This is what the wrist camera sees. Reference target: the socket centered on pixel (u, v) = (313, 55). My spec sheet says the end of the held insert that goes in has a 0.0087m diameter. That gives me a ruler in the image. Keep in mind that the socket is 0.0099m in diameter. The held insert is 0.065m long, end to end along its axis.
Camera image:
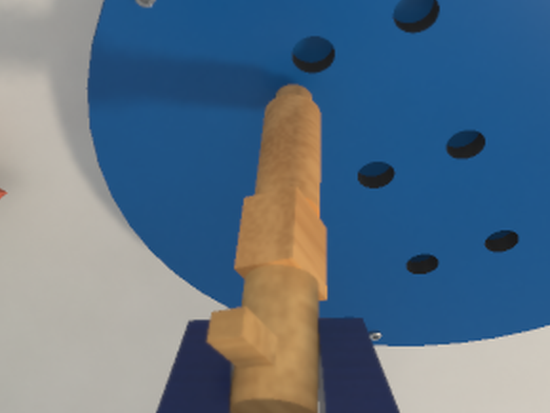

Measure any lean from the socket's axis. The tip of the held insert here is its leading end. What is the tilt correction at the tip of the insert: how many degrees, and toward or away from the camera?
6° away from the camera

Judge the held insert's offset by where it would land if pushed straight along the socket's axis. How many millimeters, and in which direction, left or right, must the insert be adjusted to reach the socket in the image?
5.6 mm, right

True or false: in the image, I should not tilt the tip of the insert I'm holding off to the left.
False

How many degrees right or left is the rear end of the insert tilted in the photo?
6° left.

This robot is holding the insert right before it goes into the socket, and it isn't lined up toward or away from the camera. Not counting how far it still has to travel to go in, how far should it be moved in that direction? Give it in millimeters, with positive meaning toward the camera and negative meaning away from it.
+9.8 mm

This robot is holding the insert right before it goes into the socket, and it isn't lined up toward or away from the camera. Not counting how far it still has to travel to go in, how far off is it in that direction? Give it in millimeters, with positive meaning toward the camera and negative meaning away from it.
-9.8 mm

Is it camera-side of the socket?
No.
